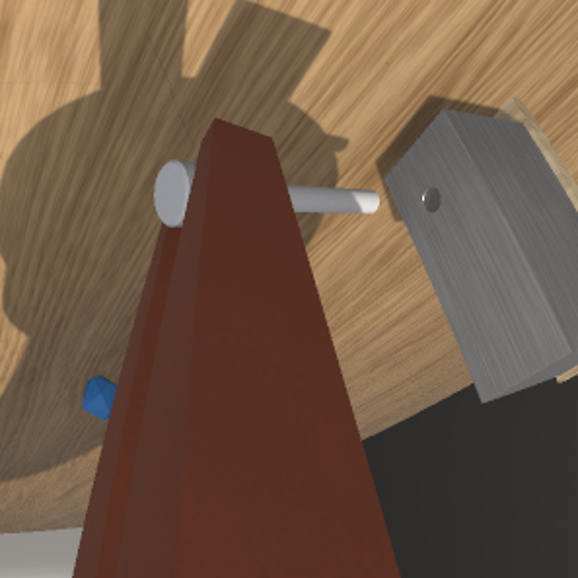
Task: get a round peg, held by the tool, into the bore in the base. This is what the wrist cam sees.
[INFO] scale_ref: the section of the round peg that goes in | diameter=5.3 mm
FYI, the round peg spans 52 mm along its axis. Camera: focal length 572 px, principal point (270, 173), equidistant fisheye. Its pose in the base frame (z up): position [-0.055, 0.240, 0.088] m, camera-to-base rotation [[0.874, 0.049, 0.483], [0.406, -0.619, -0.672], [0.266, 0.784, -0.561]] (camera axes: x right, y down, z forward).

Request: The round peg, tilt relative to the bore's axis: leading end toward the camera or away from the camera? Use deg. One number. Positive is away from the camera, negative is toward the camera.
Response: 12
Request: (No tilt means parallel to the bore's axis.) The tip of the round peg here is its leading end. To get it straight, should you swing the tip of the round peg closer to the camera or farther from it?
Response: closer
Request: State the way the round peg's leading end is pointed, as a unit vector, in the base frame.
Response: [0.98, -0.17, -0.12]
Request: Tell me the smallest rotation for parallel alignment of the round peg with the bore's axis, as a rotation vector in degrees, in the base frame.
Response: [0, -7, 10]
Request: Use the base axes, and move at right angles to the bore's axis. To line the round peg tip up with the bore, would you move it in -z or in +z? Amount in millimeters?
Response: 2.0 mm -z
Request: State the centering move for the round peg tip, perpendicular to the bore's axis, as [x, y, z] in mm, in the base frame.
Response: [0.0, -1.3, -2.0]
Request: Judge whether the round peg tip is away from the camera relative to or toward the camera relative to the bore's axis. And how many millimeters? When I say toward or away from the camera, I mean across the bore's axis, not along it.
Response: 2.3 mm toward
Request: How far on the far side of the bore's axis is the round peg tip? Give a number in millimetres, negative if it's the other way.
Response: -2.3
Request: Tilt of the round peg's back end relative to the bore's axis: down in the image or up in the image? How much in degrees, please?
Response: 0 degrees
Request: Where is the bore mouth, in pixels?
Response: (431, 199)
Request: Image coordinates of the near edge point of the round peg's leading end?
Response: (379, 201)
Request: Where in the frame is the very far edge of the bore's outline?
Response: (423, 199)
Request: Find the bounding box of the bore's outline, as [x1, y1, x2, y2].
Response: [423, 187, 440, 212]
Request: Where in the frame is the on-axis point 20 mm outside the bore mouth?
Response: (370, 198)
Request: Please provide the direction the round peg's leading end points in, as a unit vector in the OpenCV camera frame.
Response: [0.75, 0.06, 0.65]
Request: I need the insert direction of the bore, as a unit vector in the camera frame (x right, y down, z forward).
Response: [0.87, 0.05, 0.48]
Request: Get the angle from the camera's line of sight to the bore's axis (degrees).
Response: 45
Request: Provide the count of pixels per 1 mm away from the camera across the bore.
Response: 2.8
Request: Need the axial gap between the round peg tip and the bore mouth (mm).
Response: 22.0
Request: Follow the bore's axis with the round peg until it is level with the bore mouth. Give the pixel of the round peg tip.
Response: (437, 203)
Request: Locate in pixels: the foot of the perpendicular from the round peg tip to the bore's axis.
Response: (364, 198)
